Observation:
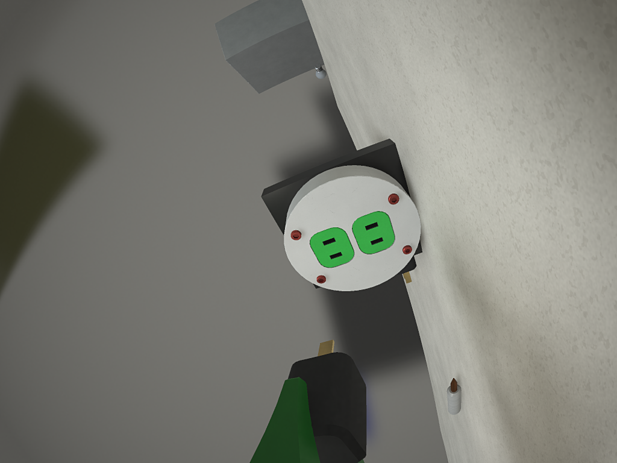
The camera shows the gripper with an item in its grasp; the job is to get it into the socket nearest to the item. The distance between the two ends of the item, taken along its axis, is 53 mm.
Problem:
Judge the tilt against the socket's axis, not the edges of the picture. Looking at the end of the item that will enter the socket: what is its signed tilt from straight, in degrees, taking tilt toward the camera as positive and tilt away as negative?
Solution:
-19°
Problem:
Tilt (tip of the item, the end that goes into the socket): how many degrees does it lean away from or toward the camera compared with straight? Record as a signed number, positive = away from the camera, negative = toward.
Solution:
19°
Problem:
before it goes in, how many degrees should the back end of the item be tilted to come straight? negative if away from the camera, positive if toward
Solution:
-19°
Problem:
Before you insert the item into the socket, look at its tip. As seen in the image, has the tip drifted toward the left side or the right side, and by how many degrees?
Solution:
The right side, 6 degrees
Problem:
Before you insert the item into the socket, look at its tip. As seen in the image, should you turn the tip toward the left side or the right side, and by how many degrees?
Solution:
The left side, 6 degrees
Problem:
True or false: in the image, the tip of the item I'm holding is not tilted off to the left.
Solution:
True
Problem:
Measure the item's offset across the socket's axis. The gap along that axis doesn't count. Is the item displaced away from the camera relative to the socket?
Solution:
Yes
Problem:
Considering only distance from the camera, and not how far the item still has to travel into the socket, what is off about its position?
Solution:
It is too far from the camera
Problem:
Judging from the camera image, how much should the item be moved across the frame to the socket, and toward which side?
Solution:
5 mm toward the right
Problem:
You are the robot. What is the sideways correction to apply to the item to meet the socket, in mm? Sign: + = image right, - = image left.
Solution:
+5 mm
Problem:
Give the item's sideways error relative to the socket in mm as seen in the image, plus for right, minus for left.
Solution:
-5 mm
